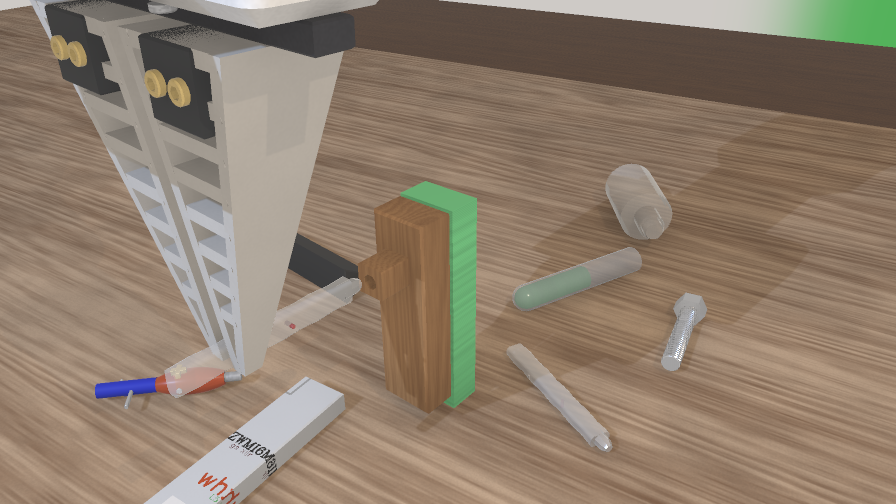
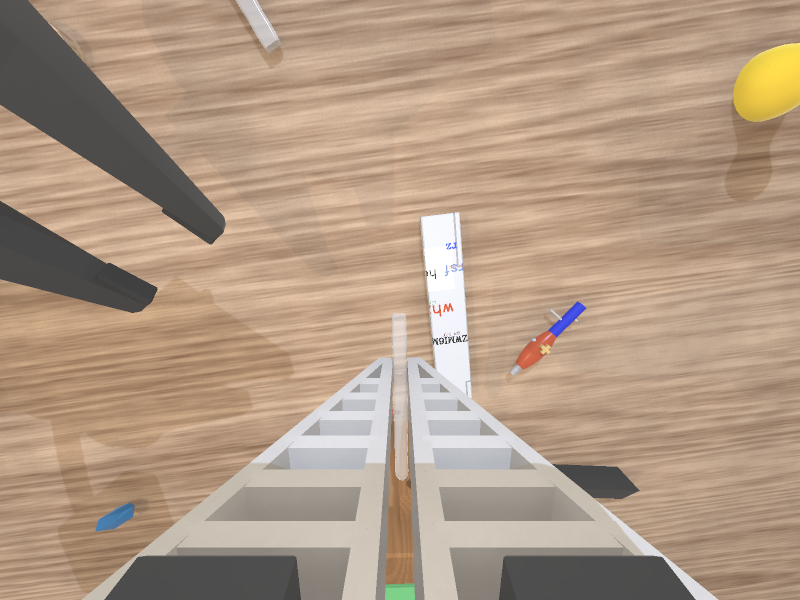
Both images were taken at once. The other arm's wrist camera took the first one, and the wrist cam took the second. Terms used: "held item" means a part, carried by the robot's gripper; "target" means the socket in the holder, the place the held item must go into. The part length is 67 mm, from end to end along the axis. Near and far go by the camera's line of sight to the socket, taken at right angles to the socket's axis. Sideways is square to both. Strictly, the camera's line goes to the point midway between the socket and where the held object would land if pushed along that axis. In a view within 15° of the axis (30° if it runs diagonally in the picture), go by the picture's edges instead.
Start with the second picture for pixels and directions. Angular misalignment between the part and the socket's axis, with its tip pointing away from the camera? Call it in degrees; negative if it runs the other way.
2
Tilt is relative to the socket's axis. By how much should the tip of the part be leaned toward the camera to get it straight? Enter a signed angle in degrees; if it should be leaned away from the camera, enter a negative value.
2°
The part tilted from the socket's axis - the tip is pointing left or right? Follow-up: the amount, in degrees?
Right, 1°
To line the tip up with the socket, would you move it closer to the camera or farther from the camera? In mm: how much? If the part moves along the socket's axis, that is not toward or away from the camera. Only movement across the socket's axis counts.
Farther, 6.4 mm
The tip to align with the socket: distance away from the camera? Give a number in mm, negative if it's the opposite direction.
6.4
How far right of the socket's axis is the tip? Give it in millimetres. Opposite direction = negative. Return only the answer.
-4.5
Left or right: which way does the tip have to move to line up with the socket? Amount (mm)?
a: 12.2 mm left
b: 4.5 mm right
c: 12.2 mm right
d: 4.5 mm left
b
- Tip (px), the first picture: (359, 282)
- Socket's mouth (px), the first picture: (370, 282)
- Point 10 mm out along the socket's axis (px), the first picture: (348, 294)
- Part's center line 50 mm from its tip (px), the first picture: (226, 354)
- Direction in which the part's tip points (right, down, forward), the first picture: [0.63, -0.34, 0.70]
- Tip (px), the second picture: (401, 477)
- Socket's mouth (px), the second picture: (412, 483)
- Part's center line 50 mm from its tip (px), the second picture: (399, 362)
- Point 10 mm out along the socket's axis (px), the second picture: (413, 463)
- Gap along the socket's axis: 9.2 mm
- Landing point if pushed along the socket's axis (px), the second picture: (401, 496)
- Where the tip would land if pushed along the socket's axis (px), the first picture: (379, 271)
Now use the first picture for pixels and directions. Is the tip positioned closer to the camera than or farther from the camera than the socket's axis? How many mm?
Closer, 7.6 mm
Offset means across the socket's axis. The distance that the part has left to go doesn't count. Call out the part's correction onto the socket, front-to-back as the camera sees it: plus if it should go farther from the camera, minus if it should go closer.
+7.6 mm
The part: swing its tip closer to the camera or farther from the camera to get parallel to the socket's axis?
Closer
